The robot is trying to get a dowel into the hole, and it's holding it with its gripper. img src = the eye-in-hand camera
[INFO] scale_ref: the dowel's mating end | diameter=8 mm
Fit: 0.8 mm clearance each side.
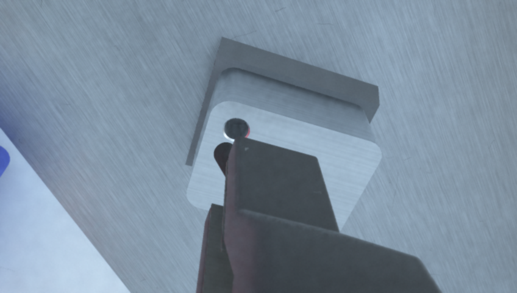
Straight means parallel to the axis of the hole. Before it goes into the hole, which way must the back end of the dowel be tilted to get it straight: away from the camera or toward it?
The back end must be tilted 14° away from the camera.
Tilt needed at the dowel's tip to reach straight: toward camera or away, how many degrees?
Toward, 14°
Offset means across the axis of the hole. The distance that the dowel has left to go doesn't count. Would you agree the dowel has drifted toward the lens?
Yes
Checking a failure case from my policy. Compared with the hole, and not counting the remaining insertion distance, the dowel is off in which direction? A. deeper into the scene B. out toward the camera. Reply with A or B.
B
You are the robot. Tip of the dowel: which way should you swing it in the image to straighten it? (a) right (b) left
a
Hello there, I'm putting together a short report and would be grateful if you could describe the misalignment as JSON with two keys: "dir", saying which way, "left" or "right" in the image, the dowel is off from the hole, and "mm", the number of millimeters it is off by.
{"dir": "left", "mm": 3}
